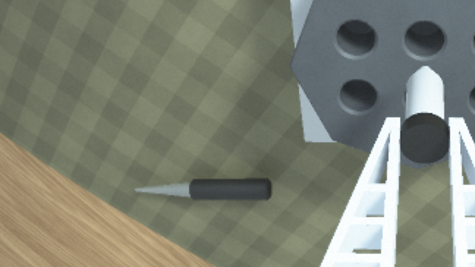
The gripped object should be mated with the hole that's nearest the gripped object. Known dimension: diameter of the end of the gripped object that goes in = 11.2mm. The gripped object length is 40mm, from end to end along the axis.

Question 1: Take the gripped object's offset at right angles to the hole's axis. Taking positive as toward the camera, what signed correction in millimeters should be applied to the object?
+3.2 mm

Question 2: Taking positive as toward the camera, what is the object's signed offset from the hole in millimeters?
-3.2 mm

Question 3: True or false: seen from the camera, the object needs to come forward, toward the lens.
True
